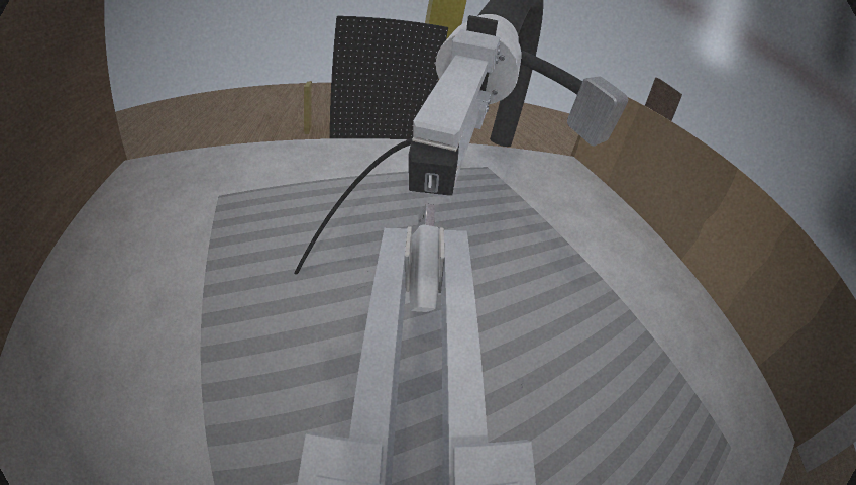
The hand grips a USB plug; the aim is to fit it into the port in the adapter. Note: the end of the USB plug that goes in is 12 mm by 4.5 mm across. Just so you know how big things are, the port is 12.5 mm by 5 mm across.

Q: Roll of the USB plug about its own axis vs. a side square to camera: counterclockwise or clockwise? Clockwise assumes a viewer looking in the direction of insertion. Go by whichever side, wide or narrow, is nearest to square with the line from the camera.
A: clockwise
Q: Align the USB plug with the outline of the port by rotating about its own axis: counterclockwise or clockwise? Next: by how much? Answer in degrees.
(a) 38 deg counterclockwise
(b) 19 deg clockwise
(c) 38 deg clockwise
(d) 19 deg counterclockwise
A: d
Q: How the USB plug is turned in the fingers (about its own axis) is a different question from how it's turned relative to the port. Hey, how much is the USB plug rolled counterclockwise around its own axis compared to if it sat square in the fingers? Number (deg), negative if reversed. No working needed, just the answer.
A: -19
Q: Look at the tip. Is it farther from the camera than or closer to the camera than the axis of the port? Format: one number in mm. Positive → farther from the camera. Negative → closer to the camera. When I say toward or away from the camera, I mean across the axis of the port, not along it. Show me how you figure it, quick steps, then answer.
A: Tip at (426, 209), port at (431, 182)
Gap along the axis ≈ 15.8 mm
Pushed straight in, it lands at (429, 185)
Its miss has a component of 2.9 px farther from the camera
Scale that way ≈ 1.28 px/mm
Offset = 2.9 / 1.28 = 2.3 mm
Final answer: 2.3
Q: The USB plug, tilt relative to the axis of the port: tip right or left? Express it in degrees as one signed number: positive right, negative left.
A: -6
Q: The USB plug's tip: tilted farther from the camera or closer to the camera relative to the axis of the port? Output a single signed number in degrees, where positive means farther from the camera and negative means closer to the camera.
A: -10
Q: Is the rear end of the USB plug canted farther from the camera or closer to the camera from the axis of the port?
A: farther
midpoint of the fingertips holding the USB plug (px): (425, 246)
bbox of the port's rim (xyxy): [426, 174, 437, 191]
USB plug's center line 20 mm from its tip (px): (425, 247)
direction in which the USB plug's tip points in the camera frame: [0.03, -0.93, 0.36]
